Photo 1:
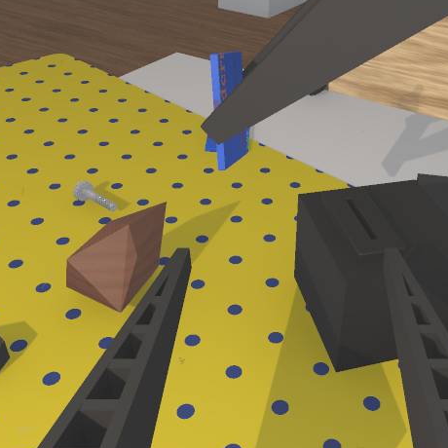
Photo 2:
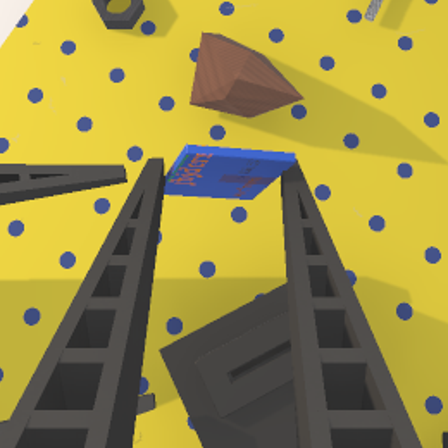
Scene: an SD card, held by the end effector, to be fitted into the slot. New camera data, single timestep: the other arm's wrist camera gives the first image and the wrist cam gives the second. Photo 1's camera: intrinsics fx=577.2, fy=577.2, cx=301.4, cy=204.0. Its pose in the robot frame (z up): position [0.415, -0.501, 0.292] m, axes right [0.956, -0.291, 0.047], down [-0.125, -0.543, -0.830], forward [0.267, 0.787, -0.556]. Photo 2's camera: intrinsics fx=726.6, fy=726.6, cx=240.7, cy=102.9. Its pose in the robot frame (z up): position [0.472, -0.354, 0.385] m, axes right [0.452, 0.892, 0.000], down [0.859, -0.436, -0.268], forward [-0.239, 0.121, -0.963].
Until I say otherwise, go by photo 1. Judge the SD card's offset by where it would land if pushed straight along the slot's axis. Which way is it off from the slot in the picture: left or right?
Left

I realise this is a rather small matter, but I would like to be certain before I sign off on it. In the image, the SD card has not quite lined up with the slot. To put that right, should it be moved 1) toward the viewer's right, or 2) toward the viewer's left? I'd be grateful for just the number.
1

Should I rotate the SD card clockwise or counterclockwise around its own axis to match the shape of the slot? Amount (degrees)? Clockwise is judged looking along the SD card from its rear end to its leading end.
Counterclockwise, 26.9°

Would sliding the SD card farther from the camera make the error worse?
No

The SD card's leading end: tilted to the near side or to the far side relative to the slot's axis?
Near side

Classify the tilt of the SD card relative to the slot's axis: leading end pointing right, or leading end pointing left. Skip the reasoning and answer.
Right

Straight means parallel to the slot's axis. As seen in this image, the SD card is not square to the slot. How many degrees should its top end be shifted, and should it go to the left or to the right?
4.7 degrees, to the right
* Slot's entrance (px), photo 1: (361, 217)
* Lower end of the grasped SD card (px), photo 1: (233, 161)
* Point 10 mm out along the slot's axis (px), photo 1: (364, 192)
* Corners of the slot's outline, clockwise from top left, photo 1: (345, 198), (351, 198), (378, 237), (371, 238)
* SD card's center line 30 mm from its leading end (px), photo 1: (227, 59)
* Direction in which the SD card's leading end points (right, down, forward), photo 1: [0.03, 0.96, 0.28]
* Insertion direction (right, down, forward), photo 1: [-0.05, 0.83, 0.56]
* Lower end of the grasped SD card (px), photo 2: (205, 193)
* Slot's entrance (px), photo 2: (270, 356)
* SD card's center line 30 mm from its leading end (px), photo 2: (239, 156)
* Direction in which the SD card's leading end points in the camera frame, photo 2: [-0.28, 0.37, 0.88]
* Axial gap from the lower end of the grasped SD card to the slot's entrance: 25.4 mm
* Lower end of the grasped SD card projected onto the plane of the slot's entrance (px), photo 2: (209, 206)
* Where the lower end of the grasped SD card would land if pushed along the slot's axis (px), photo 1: (235, 229)

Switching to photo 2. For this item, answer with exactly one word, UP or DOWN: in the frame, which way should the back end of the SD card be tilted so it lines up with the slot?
DOWN
